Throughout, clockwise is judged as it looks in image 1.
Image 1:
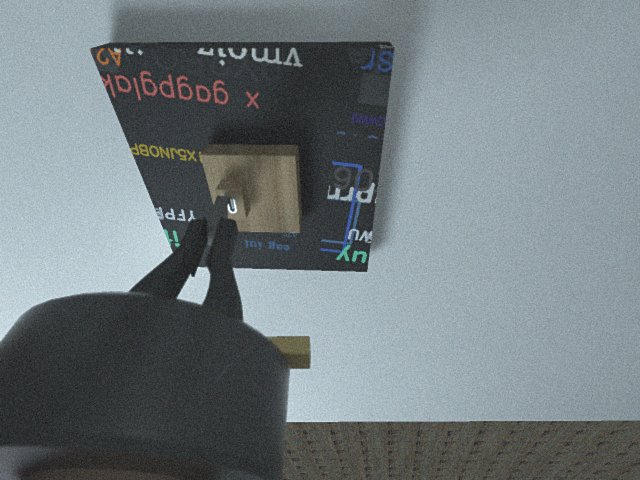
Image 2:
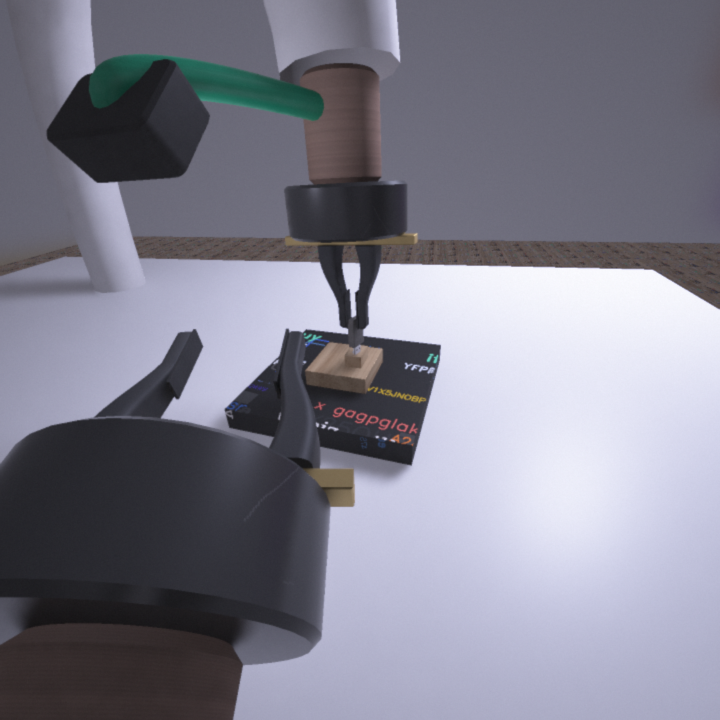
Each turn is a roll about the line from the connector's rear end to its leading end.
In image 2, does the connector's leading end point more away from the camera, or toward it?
Away
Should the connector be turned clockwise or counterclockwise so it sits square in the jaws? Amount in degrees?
Counterclockwise, 12 deg
